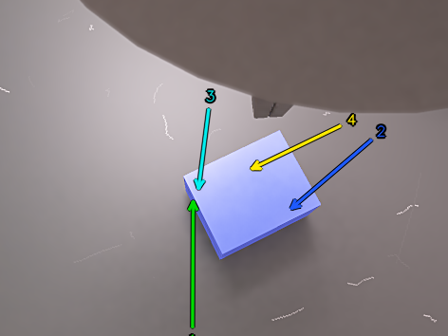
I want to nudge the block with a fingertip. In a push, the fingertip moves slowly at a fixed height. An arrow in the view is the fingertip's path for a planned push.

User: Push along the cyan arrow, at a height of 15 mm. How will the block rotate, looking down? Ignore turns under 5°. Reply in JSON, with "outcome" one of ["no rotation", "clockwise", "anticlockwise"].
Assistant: {"outcome": "anticlockwise"}
